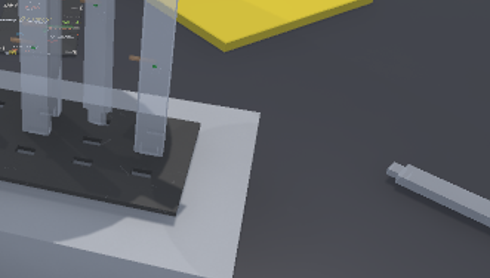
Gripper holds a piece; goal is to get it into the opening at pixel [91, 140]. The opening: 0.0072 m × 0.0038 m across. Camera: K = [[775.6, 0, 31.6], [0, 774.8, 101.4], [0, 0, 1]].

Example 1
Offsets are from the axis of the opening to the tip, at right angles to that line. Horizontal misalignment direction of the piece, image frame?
right
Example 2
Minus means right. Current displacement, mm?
-2 mm
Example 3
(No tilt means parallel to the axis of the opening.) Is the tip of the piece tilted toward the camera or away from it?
toward
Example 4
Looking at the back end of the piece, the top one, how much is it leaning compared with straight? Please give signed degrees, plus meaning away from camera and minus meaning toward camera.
+19°
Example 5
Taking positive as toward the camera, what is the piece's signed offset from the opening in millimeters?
+6 mm
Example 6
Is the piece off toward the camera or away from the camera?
toward the camera
